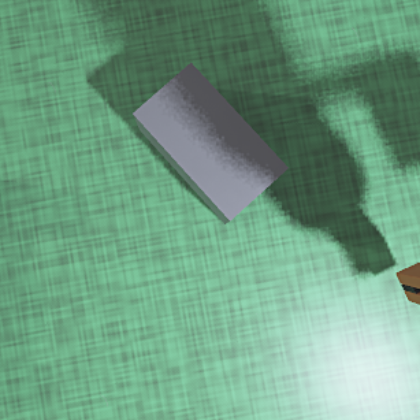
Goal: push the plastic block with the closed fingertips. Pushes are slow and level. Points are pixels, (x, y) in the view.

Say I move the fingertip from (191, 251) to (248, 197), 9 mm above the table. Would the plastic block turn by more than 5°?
Yes.
